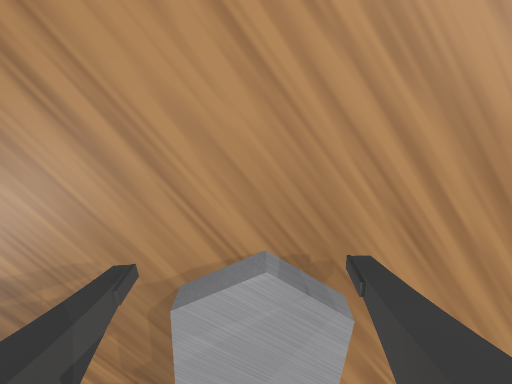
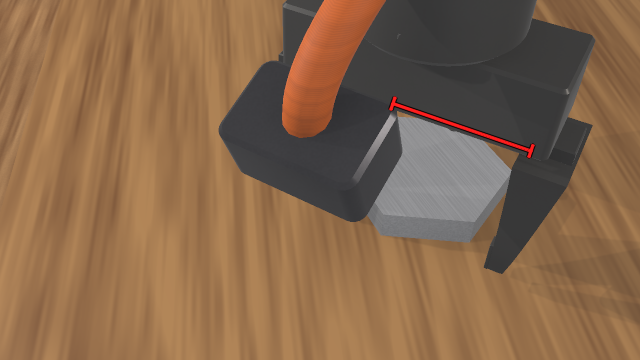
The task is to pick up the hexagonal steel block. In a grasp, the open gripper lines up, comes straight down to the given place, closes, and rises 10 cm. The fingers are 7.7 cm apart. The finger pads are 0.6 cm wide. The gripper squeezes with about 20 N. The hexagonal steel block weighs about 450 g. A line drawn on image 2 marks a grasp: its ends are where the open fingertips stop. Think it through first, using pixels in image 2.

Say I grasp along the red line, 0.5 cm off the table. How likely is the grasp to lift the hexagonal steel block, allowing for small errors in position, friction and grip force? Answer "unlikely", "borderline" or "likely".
Open fingertips: (392, 103) and (530, 151)
Way in: clear.
Between the pads: nothing. They close 0.3 cm to the side of it.
Answer: unlikely
